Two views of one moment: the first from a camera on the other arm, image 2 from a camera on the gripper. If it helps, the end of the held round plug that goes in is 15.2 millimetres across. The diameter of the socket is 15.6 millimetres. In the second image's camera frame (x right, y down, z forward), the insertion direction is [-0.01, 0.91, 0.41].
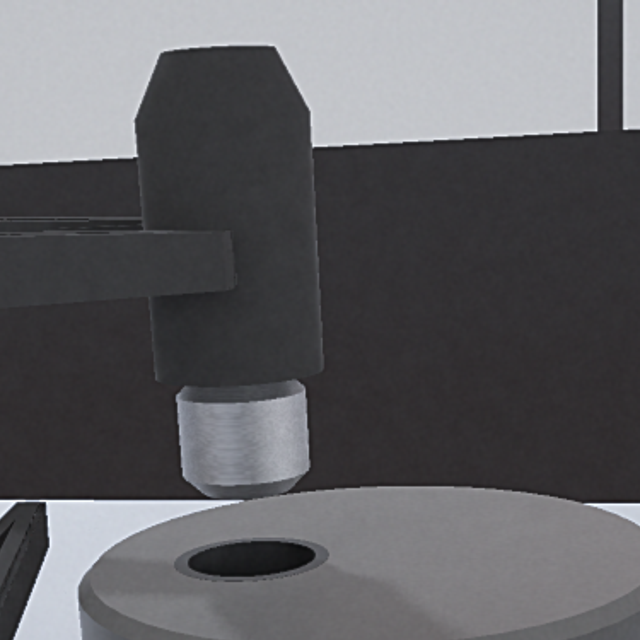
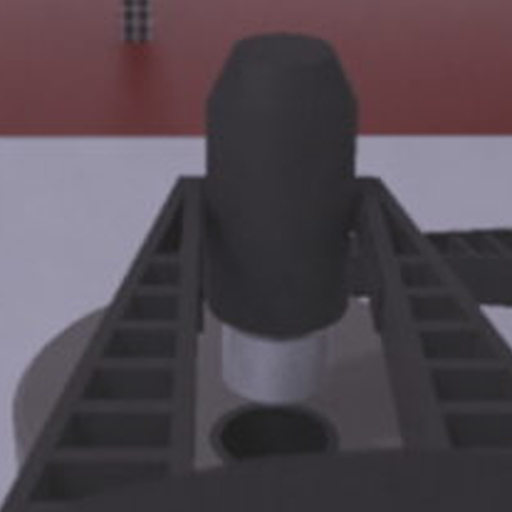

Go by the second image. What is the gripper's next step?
It's lined up and straight, so slide it straight in.
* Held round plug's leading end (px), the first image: [247, 488]
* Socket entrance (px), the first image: [251, 558]
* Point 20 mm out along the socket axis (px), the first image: [240, 395]
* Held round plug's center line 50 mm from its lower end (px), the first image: [218, 51]
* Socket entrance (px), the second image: [274, 437]
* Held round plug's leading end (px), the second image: [275, 386]
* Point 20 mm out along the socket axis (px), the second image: [277, 316]
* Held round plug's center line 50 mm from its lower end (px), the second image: [283, 48]
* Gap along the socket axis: 8.7 mm
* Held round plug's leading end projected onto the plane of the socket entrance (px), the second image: [273, 437]
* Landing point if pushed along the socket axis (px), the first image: [252, 558]
